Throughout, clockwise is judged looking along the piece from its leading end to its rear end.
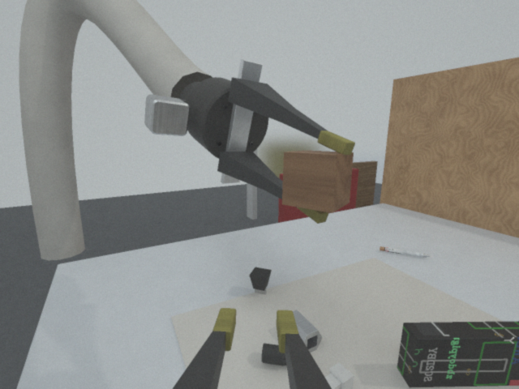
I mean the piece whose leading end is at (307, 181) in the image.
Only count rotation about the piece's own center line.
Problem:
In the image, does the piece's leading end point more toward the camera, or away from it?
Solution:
Toward

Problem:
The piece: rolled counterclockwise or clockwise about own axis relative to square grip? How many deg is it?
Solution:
17° counterclockwise
